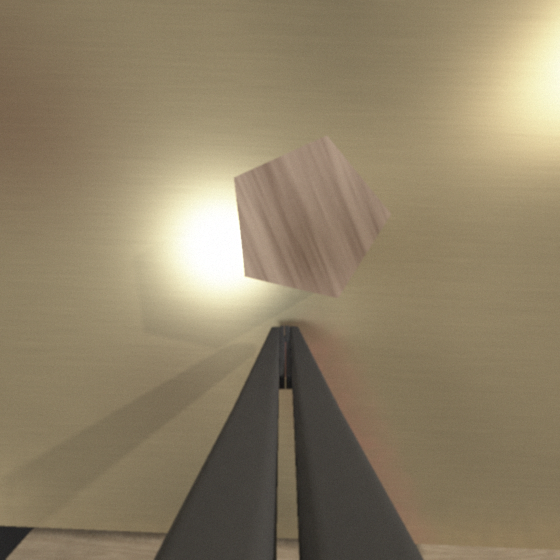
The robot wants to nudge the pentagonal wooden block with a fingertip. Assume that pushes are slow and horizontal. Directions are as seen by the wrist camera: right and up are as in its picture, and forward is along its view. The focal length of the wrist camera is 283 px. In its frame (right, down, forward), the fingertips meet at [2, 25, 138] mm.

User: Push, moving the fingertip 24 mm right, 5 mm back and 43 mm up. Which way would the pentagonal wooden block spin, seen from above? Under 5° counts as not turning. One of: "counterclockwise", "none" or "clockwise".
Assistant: counterclockwise

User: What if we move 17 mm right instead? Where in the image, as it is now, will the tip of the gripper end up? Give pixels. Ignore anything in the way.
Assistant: [320, 331]

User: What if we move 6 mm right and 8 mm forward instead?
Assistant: [296, 328]
